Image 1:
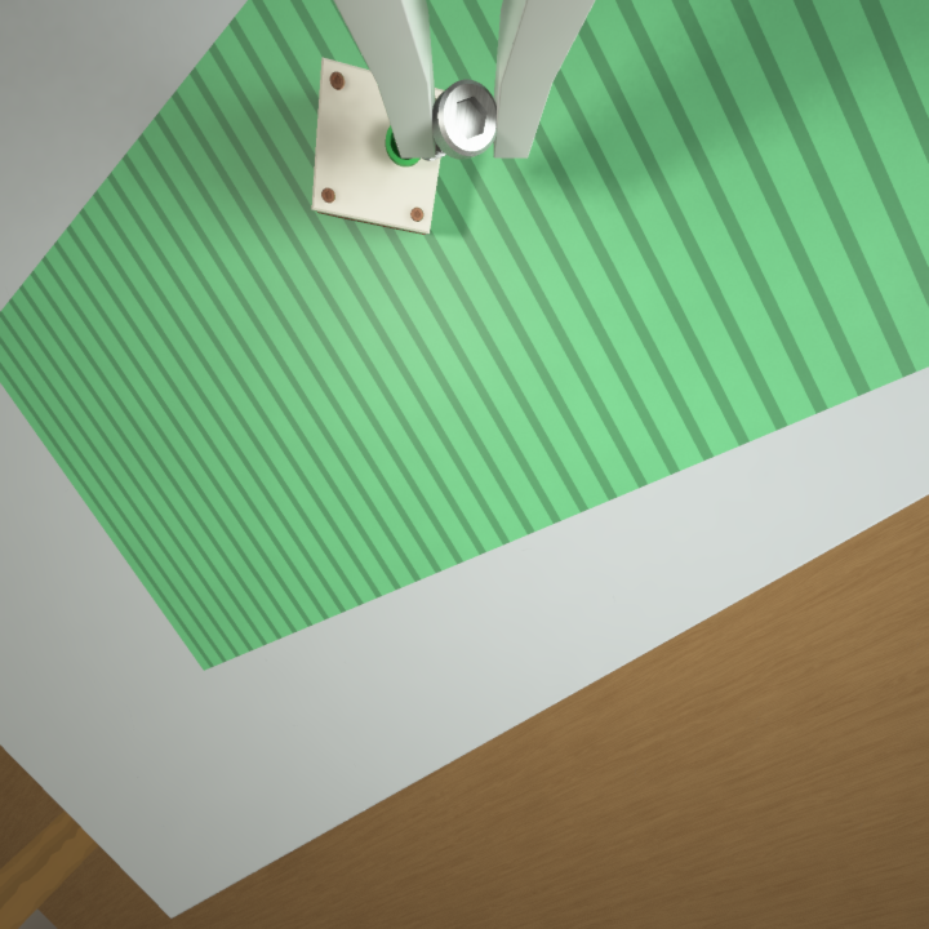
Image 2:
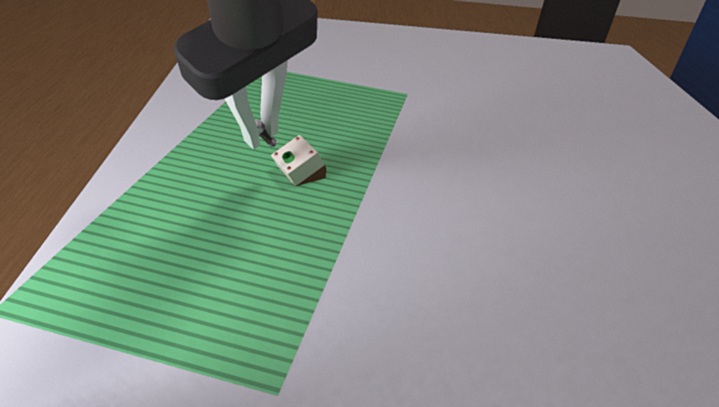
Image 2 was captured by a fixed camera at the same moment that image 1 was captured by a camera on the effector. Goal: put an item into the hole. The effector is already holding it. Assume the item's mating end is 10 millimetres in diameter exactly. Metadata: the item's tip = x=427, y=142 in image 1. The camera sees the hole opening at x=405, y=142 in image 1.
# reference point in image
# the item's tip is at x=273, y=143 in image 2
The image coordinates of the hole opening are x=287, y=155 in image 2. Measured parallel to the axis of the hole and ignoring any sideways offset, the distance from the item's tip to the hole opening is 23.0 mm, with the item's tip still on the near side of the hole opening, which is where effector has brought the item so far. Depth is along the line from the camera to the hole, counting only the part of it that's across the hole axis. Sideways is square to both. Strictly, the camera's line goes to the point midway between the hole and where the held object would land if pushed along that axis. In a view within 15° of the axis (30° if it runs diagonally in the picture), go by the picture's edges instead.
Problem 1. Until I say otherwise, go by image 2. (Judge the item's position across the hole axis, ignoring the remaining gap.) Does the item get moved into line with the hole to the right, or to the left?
right
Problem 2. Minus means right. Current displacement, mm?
6.1 mm
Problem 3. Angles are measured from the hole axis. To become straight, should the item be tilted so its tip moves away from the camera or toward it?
It should be tilted so its tip moves toward the camera.
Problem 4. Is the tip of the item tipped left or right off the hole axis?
Right
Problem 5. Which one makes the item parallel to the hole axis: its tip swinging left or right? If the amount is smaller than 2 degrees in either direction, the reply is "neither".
Left
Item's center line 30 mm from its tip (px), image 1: x=461, y=123
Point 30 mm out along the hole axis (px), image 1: x=410, y=124
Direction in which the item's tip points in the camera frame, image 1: [-0.34, -0.38, 0.86]
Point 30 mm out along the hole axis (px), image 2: x=276, y=137
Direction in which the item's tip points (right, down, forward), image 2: [0.42, 0.45, 0.78]
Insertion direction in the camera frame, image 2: [0.30, 0.60, 0.74]
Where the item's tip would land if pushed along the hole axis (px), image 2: x=282, y=157
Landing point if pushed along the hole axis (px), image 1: x=421, y=153
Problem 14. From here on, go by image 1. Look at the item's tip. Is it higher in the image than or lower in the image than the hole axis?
Lower
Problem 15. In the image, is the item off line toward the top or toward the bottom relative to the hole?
Toward the bottom
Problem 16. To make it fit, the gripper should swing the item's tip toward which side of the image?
Right
